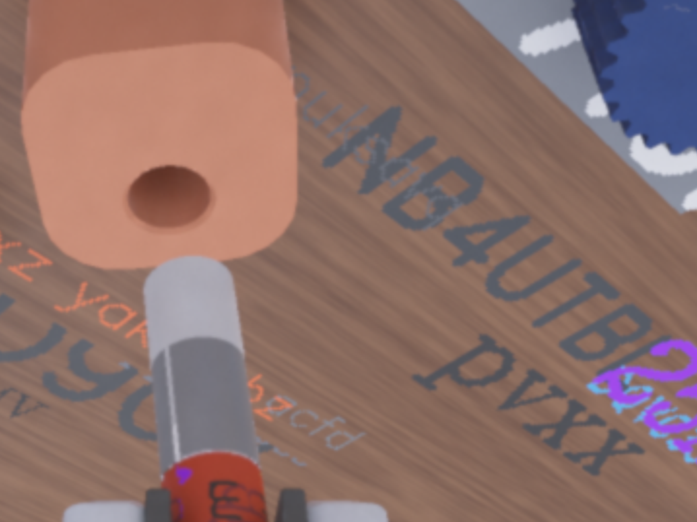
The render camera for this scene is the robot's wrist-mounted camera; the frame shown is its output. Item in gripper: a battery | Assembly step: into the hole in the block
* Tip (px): (188, 285)
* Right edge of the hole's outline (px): (211, 198)
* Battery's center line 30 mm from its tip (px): (213, 497)
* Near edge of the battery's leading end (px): (187, 255)
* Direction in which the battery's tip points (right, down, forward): [-0.05, -0.81, 0.59]
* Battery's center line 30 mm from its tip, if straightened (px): (198, 497)
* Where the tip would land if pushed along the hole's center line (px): (181, 140)
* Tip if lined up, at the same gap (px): (174, 343)

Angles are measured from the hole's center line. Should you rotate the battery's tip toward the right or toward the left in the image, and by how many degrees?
Toward the right, 2.9°

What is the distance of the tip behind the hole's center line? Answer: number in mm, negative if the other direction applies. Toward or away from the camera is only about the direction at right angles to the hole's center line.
-10.3

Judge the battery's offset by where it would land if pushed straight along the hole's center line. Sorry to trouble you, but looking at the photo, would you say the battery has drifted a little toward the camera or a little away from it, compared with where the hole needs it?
toward
